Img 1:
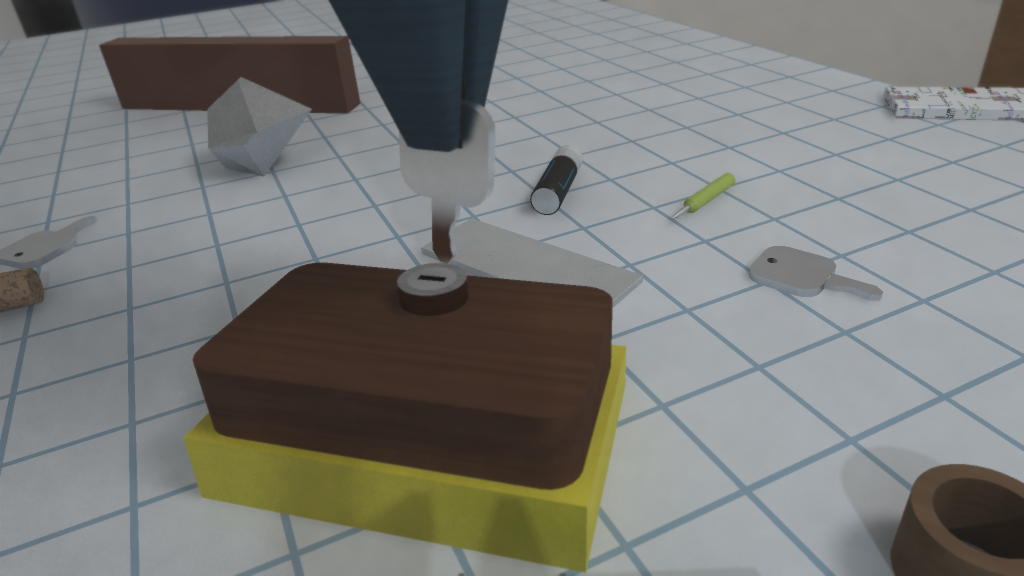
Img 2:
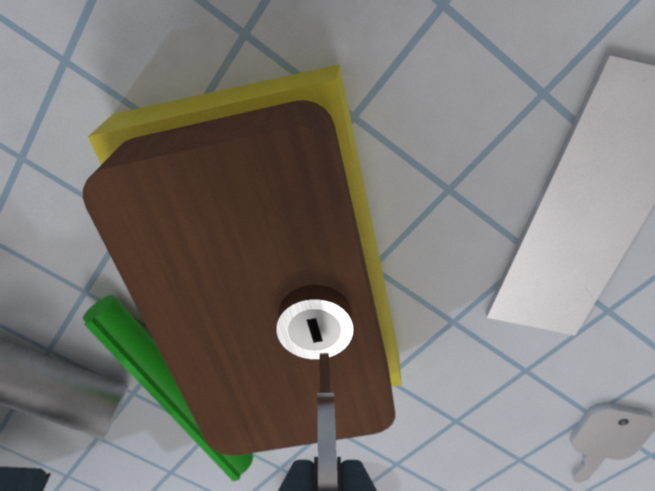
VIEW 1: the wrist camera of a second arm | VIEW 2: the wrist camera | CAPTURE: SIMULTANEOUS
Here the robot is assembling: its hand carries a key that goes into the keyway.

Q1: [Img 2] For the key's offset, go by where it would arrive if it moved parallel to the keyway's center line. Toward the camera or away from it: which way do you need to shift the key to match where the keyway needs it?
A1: Toward
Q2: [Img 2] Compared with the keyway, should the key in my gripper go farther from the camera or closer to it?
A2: It should go closer to the camera.
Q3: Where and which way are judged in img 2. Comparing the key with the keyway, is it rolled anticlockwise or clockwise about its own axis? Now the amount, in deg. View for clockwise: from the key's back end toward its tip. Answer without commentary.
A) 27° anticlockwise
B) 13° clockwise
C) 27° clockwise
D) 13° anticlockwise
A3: B
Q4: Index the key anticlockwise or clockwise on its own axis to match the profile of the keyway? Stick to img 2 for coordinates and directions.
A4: Anticlockwise
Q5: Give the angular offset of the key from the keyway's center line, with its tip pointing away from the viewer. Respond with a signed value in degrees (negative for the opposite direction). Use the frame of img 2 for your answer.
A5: -5
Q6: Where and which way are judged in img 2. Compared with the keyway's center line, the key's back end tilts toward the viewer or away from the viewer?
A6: Away
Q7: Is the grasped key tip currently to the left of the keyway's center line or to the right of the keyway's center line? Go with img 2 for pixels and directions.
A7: Right
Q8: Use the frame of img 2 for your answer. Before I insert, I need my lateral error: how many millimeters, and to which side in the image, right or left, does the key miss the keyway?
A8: 2.4 mm, right
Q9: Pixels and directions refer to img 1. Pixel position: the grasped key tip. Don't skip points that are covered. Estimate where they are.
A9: (446, 261)
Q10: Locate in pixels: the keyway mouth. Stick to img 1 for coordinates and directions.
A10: (432, 278)
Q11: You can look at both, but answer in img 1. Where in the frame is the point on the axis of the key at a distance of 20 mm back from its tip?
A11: (446, 193)
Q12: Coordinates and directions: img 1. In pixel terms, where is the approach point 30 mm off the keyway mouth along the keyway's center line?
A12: (420, 176)
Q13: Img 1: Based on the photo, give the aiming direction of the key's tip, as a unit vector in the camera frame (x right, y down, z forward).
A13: [-0.04, 0.86, 0.50]
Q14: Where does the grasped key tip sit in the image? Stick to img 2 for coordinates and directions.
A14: (324, 355)
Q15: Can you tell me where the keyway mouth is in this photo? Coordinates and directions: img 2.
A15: (314, 330)
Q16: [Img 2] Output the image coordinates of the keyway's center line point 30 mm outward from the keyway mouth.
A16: (312, 425)
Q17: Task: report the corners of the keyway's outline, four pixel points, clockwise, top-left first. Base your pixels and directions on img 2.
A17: (306, 319), (316, 317), (323, 341), (313, 343)
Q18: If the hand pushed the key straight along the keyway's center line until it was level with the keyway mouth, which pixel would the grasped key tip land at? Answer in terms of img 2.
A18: (324, 342)
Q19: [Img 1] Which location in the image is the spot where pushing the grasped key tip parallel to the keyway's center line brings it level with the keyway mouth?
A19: (448, 277)
